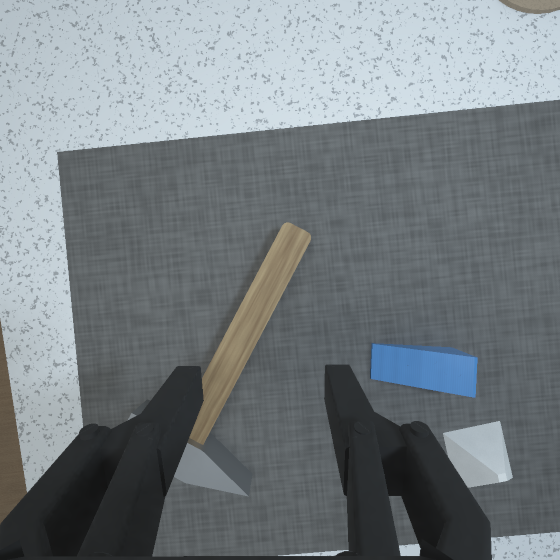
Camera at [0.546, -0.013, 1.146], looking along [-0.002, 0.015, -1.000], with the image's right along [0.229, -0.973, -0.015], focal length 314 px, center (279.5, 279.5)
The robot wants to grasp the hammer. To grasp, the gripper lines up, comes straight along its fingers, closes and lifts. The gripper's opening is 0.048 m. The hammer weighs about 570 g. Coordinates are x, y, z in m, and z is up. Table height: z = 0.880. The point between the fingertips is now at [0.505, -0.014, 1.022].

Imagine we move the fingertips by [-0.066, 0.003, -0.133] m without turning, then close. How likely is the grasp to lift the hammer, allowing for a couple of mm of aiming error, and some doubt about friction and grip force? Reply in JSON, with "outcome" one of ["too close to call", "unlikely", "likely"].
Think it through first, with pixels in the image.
Open fingertips: [222, 408] and [281, 407]
Their height above the table: 0.010 m
Way in: a finger hits the hammer at [211, 428].
Answer: {"outcome": "unlikely"}
